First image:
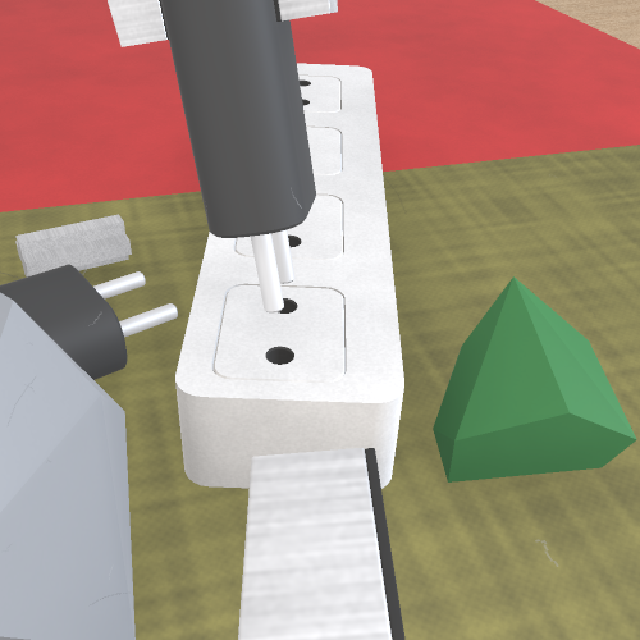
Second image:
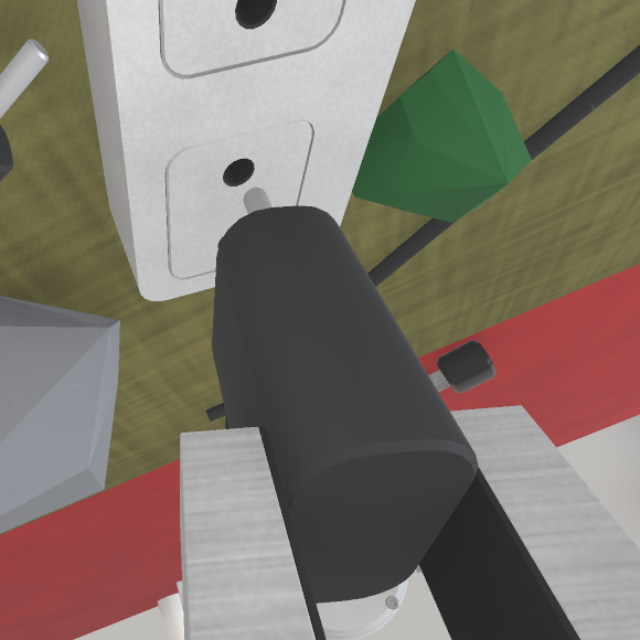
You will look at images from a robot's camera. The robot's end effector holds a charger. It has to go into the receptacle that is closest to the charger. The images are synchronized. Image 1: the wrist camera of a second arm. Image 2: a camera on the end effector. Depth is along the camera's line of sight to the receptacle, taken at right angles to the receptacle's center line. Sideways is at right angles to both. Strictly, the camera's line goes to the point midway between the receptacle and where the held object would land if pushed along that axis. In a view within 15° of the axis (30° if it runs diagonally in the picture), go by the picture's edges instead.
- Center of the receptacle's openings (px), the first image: (282, 329)
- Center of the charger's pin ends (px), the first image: (280, 295)
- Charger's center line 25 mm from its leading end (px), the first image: (260, 183)
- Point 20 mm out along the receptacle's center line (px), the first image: (282, 255)
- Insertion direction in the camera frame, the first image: [-0.04, 0.77, 0.64]
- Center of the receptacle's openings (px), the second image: (234, 209)
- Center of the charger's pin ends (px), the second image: (249, 241)
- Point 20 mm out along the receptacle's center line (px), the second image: (272, 282)
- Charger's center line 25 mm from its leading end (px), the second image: (279, 322)
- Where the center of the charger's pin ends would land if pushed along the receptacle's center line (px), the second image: (233, 209)
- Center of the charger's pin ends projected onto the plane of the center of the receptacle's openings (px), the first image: (280, 328)
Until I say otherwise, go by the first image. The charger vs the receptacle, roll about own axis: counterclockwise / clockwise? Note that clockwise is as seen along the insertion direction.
Clockwise
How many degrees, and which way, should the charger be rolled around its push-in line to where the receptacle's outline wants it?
3.7° counterclockwise.
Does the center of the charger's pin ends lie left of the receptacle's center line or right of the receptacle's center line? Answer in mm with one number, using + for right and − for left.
-0.4
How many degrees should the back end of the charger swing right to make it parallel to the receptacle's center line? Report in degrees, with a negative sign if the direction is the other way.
10.2
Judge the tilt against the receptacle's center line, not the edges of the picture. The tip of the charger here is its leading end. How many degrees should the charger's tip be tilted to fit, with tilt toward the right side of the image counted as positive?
-10.2°
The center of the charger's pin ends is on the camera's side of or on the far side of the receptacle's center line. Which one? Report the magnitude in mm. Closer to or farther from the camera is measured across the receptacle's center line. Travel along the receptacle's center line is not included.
0.4 mm to the far side
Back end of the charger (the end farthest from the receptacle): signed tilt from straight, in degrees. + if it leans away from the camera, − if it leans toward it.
16.1°
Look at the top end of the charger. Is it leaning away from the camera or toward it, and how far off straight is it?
Away from the camera, 16.1 degrees
